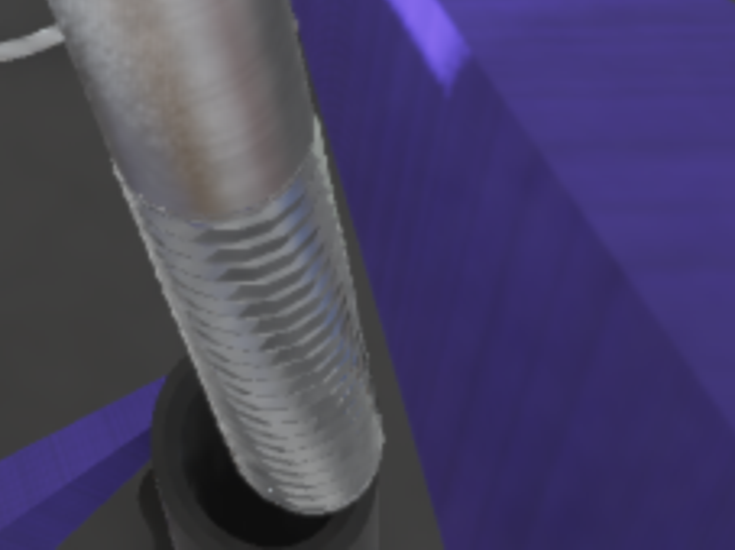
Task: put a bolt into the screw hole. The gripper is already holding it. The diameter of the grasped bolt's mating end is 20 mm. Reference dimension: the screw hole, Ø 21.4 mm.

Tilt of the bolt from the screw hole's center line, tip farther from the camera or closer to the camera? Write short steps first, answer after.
Tip at (302, 427)
50 mm back along its center line: (233, 203)
If it were straight, that would be at (278, 186)
The difference has a component of 13.8 px closer to the camera
At about 8.94 px/mm, that's 13.8 / 8.94 = 1.5 mm
Its back end leans asin(1.5 / 50) = 2° that way, so its tip points farther from the camera
Final answer: Farther
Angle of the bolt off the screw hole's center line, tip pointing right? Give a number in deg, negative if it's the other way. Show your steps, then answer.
Tip at (302, 427)
50 mm back along its center line: (233, 203)
If it were straight, that would be at (278, 186)
The difference has a component of 46.6 px left
At about 10.06 px/mm, that's 46.6 / 10.06 = 4.6 mm
Its back end leans asin(4.6 / 50) = 5° that way, so its tip points right
Final answer: 5
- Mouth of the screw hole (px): (259, 443)
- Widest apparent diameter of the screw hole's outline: 188 px
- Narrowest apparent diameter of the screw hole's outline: 161 px
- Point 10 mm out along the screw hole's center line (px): (254, 405)
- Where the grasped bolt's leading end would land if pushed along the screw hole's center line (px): (304, 443)
